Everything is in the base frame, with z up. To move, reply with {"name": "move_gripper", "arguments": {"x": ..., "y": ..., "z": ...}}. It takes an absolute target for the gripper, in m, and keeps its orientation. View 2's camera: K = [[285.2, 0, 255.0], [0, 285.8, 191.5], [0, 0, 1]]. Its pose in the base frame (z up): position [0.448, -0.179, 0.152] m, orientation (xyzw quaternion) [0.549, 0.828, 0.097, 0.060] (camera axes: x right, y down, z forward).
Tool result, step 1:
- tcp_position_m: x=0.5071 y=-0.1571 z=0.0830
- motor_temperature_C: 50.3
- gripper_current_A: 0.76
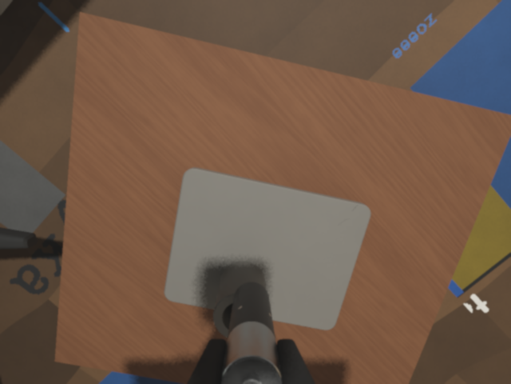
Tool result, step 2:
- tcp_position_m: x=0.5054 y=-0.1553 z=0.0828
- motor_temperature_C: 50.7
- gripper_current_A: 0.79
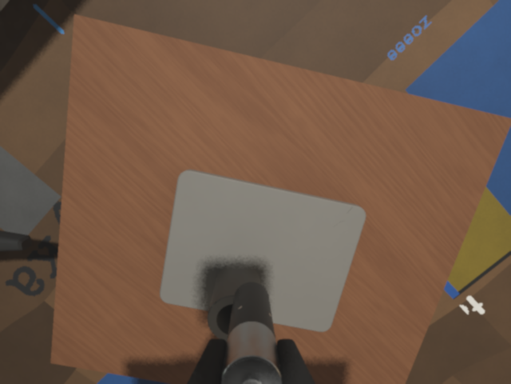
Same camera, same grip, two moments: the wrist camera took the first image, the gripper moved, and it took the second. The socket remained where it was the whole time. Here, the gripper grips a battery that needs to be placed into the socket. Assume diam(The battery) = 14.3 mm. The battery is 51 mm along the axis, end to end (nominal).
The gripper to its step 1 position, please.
{"name": "move_gripper", "arguments": {"x": 0.5071, "y": -0.1571, "z": 0.0830}}

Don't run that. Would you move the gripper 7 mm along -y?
{"name": "move_gripper", "arguments": {"x": 0.5054, "y": -0.1623, "z": 0.0828}}

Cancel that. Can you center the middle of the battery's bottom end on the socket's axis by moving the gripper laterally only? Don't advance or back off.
{"name": "move_gripper", "arguments": {"x": 0.5181, "y": -0.1575, "z": 0.0828}}
